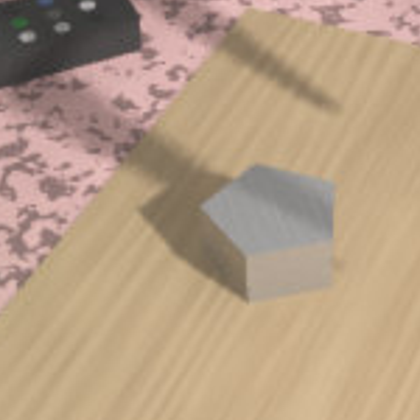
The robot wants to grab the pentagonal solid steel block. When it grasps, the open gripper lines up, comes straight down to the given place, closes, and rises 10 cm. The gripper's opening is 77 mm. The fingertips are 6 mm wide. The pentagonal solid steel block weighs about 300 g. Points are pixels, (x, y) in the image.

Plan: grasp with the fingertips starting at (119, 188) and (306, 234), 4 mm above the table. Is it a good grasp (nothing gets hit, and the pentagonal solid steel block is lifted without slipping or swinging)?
No
